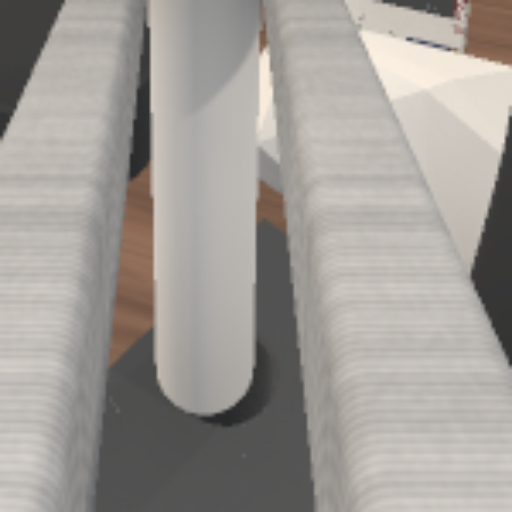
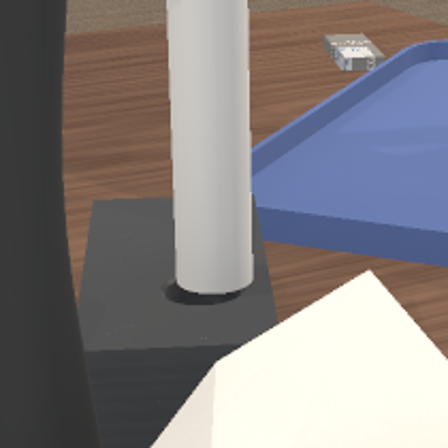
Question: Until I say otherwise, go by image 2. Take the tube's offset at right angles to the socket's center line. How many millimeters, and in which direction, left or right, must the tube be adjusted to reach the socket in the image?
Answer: 2.5 mm, left
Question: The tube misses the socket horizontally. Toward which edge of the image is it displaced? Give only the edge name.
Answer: right
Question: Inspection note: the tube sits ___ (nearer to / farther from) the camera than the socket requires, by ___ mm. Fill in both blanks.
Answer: Farther from, 2.1 mm
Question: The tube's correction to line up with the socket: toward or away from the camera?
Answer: Toward
